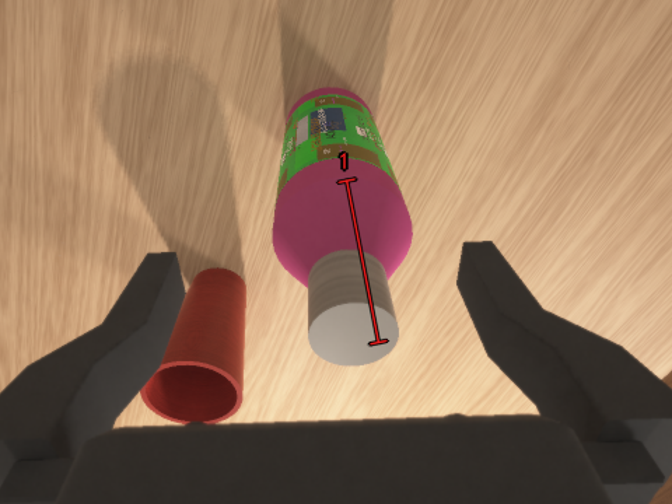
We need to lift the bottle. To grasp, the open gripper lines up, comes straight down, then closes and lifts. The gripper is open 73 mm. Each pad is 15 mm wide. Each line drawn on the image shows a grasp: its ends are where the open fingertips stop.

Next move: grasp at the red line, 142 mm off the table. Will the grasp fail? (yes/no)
no
